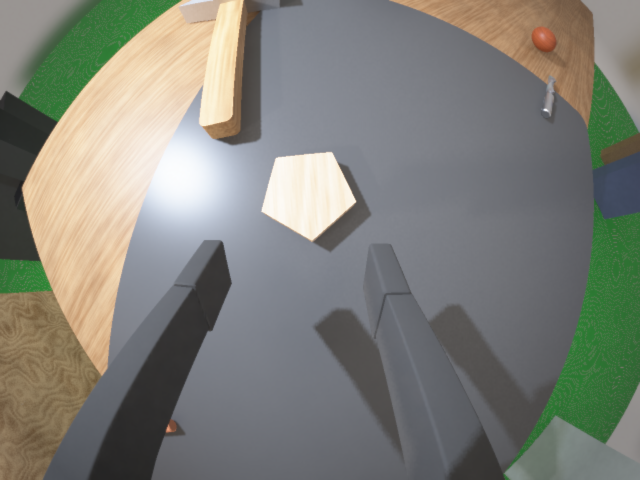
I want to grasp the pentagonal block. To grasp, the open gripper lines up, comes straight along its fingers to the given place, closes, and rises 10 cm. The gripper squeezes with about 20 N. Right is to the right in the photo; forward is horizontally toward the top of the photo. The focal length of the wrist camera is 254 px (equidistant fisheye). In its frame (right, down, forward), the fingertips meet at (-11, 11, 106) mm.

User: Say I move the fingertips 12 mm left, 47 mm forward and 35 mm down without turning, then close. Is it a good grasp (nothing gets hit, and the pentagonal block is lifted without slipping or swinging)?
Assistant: No.
